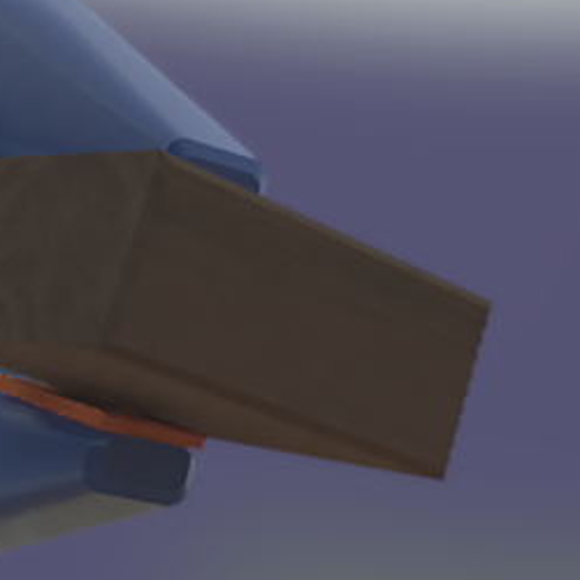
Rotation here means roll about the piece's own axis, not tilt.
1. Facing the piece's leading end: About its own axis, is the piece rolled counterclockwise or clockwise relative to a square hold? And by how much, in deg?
6° clockwise

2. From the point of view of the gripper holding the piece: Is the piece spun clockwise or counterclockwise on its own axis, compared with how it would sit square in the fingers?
Counterclockwise

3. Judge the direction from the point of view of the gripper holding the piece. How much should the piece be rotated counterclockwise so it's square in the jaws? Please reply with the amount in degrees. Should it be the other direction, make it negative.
-6
